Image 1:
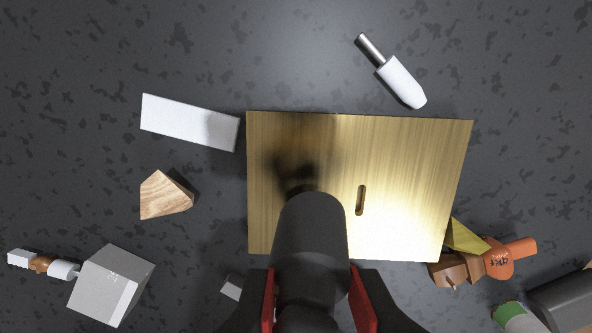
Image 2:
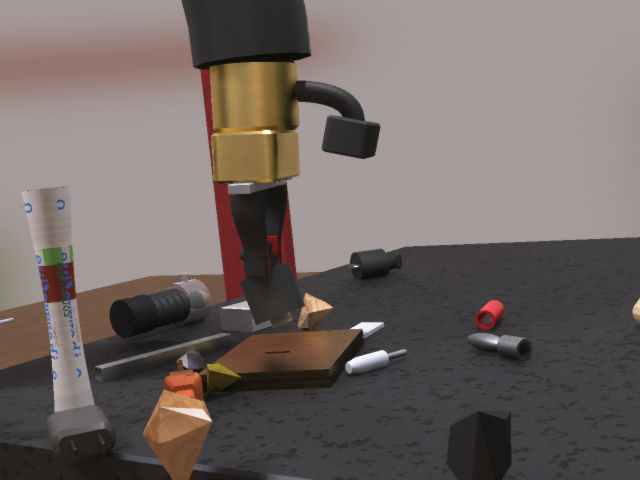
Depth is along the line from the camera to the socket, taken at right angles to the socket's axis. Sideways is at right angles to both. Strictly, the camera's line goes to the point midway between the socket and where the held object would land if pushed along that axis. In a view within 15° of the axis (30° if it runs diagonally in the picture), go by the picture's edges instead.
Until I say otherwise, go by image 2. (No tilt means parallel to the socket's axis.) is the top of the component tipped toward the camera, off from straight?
no

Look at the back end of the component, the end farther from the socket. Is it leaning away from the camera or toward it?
Away

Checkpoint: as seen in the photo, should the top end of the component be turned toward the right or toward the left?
right

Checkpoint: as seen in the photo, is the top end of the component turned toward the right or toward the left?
left

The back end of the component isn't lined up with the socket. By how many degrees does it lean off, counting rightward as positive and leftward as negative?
-15°

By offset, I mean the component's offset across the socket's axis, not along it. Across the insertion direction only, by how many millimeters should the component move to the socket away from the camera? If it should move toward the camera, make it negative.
-26.2 mm

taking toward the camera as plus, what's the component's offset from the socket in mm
-26.2 mm

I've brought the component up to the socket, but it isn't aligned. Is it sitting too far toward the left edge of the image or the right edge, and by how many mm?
The right edge, 6.0 mm

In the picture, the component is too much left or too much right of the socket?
Too much right

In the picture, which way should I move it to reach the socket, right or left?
left
